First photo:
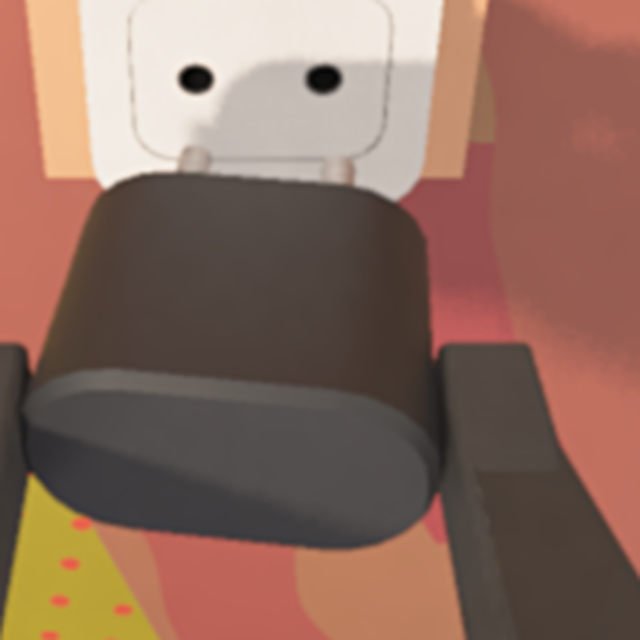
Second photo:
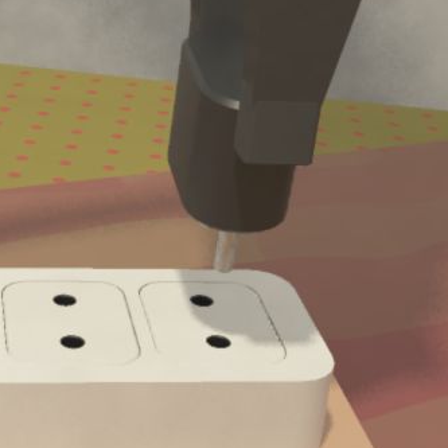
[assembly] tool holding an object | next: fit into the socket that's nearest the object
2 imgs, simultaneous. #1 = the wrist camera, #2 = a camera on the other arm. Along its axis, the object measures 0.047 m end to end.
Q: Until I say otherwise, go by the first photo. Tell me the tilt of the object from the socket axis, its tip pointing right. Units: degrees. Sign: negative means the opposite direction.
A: 7
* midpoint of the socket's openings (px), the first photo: (259, 79)
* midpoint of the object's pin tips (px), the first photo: (267, 160)
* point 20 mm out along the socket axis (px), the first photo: (263, 165)
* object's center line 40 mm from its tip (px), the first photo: (232, 411)
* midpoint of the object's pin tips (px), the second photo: (214, 245)
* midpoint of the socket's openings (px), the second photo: (209, 320)
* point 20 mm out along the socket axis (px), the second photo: (219, 247)
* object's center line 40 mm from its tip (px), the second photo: (239, 93)
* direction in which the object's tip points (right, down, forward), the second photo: [-0.08, 0.87, 0.49]
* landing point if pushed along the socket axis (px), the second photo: (205, 319)
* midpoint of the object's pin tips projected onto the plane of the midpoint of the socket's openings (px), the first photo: (263, 73)
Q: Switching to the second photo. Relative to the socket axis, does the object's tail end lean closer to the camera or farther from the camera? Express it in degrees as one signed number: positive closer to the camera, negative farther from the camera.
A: 6
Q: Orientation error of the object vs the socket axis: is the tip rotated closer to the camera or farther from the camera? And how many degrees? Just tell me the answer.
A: farther, 6 deg
